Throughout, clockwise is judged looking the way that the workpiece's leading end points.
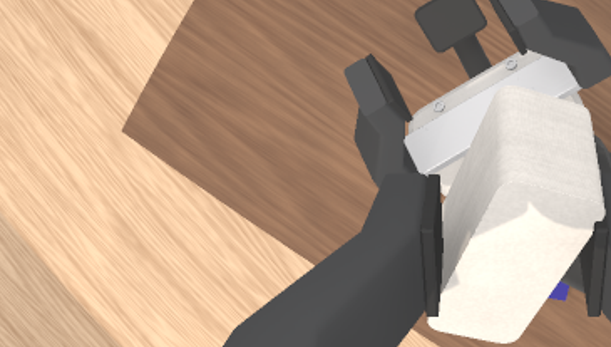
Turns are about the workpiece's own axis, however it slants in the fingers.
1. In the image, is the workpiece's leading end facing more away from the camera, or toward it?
Away
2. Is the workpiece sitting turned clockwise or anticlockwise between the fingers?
Clockwise
